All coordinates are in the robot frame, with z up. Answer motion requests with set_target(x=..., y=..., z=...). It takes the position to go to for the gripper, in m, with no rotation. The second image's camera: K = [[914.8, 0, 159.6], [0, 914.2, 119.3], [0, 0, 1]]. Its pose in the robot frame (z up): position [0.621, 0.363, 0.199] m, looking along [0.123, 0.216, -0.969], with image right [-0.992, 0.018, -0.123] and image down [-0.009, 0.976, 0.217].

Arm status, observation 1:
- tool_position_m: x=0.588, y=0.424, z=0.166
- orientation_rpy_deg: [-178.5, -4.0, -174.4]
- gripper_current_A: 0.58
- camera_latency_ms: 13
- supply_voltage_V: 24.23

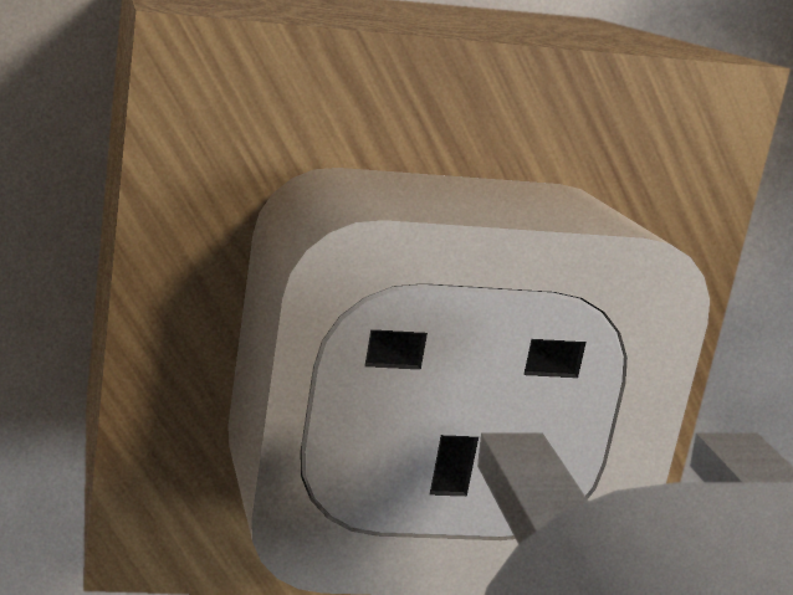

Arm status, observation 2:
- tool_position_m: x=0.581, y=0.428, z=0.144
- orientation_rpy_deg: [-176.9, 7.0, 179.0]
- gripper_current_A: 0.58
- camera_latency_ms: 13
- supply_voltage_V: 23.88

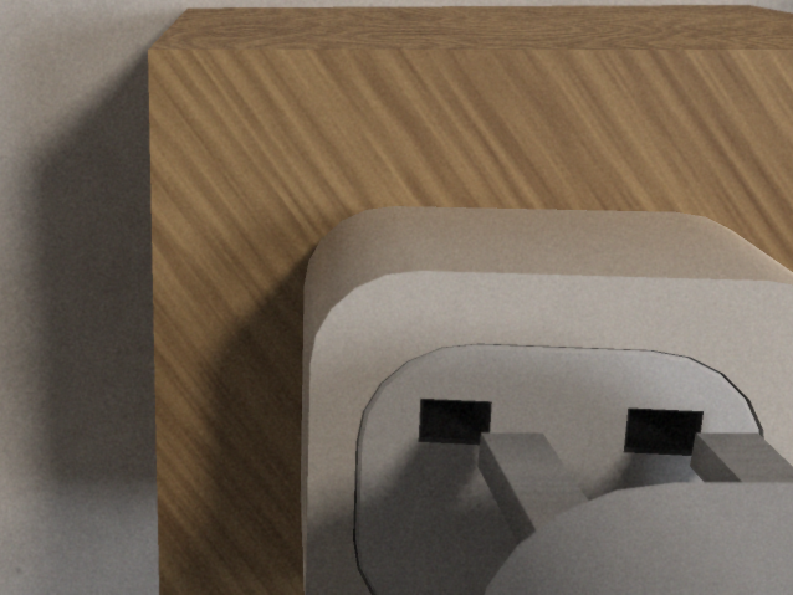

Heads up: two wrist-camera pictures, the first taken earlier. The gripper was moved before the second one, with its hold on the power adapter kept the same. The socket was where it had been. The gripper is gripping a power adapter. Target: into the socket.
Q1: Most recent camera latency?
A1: 13 ms
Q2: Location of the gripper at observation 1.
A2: x=0.588, y=0.424, z=0.166
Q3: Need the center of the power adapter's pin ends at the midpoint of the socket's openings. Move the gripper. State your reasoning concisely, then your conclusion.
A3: Now at x=0.581, y=0.428, z=0.144
Move by x=0.004, y=0.001, z=-0.005
x: 0.581 + 0.004 = 0.585
y: 0.428 + 0.001 = 0.429
z: 0.144 - 0.005 = 0.139
So: set_target(x=0.585, y=0.429, z=0.139)
